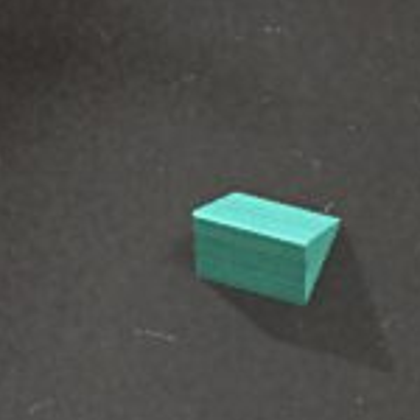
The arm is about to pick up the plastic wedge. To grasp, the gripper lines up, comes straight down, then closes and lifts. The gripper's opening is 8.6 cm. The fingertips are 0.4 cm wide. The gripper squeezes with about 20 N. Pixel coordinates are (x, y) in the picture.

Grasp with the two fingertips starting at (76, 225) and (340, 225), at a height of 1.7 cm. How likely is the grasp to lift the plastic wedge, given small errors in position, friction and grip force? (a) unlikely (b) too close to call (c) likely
b
